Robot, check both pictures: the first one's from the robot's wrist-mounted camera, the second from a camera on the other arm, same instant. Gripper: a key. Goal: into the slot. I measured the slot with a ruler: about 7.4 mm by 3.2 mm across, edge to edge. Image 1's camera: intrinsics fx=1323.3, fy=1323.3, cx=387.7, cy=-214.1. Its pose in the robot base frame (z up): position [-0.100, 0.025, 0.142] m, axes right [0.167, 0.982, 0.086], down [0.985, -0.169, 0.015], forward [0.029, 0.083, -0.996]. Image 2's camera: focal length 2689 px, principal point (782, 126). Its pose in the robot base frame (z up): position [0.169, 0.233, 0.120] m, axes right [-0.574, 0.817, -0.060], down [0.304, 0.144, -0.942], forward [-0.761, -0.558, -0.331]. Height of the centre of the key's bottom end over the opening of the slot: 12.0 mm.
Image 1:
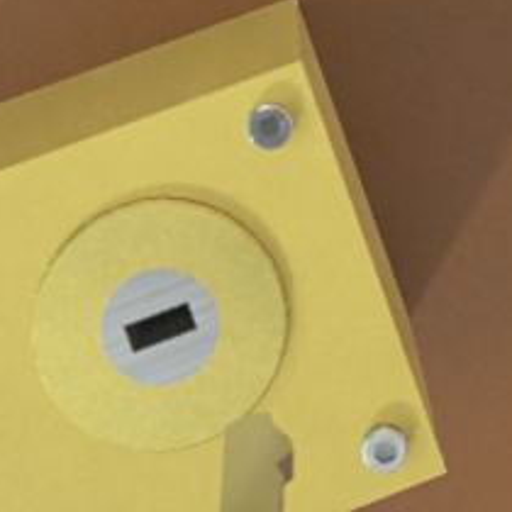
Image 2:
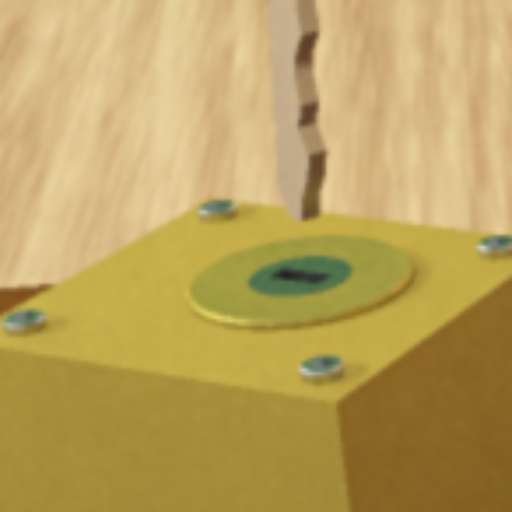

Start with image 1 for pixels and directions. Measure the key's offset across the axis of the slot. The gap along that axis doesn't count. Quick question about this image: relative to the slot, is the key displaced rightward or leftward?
It's displaced rightward.
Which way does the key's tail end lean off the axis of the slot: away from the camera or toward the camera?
Toward
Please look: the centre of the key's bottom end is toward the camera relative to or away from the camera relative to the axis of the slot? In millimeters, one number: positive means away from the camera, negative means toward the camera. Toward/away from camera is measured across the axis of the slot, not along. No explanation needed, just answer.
4
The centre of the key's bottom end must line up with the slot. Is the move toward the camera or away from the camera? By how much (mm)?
Toward, 4 mm
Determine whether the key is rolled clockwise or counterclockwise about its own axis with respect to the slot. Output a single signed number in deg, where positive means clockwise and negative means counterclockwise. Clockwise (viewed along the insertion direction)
20
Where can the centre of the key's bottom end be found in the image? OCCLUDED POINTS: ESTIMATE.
(259, 426)
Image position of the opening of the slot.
(160, 327)
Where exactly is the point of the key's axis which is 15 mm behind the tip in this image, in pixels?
(259, 497)
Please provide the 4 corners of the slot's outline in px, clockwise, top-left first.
(123, 325), (187, 301), (197, 328), (133, 353)
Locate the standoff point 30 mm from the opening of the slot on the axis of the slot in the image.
(130, 474)
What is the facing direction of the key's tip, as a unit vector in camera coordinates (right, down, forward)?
[-0.10, 0.06, 0.99]
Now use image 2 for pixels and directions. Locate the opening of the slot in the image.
(300, 276)
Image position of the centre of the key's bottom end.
(305, 217)
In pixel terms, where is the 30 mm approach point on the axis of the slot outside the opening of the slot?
(270, 43)
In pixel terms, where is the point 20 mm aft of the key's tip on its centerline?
(296, 52)
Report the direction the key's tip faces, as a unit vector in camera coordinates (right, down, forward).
[0.00, 0.96, 0.29]
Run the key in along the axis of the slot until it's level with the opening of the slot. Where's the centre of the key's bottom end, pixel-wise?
(317, 311)
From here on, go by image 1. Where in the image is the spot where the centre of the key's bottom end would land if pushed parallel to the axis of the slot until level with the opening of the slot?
(260, 371)
